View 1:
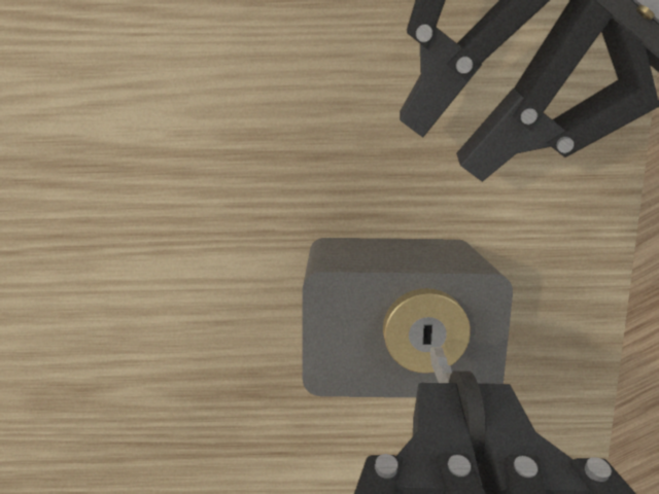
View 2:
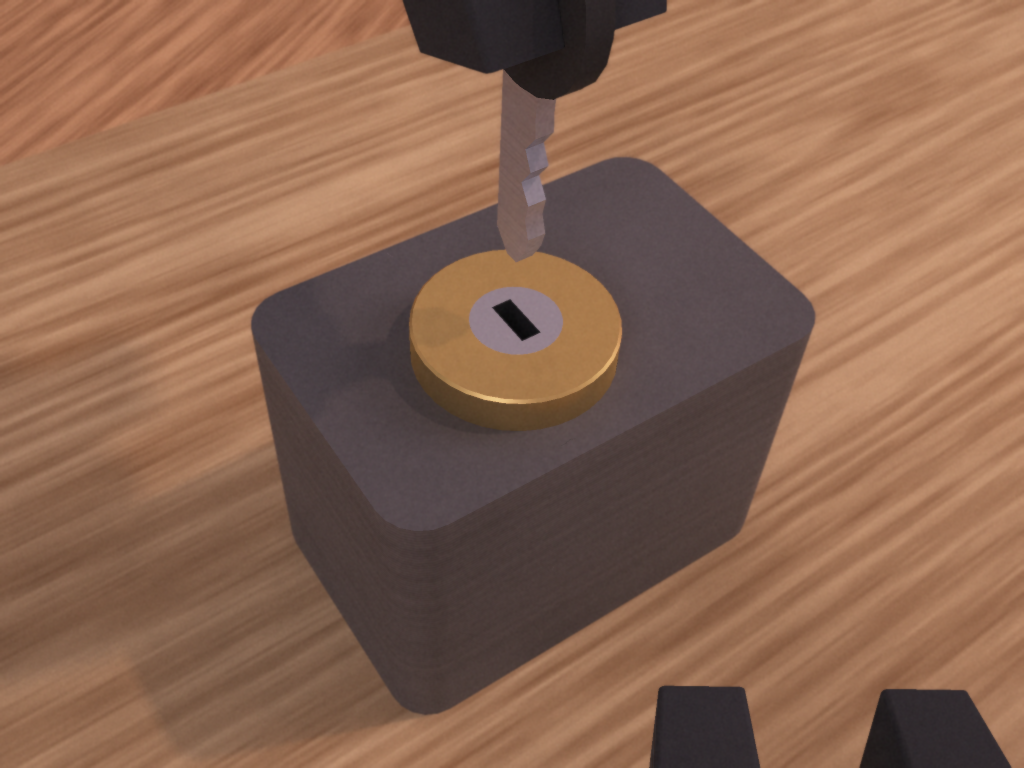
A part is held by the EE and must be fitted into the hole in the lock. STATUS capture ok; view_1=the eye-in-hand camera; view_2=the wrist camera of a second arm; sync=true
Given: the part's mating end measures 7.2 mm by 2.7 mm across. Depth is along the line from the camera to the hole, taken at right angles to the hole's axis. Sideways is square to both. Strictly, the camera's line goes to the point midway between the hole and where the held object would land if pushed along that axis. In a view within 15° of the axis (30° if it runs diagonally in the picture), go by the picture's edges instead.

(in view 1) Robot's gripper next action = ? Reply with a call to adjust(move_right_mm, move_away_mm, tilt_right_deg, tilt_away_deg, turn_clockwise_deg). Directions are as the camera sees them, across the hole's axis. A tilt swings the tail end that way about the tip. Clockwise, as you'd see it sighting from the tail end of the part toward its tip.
adjust(0.0, 0.0, 0, 0, 0)
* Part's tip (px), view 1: (434, 350)
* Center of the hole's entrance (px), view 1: (427, 334)
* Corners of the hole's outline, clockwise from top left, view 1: (423, 324), (432, 324), (431, 344), (422, 344)
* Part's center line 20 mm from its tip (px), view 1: (448, 381)
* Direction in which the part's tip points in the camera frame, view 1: [0.01, -0.24, 0.97]
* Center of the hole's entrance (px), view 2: (516, 320)
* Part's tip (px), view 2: (519, 254)
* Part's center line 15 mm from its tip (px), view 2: (525, 162)
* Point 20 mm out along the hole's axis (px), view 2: (522, 210)
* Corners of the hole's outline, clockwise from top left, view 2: (491, 307), (510, 299), (540, 332), (522, 341)
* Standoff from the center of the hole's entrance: 12.5 mm
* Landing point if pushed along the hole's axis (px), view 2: (515, 320)
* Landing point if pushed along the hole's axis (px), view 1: (427, 334)
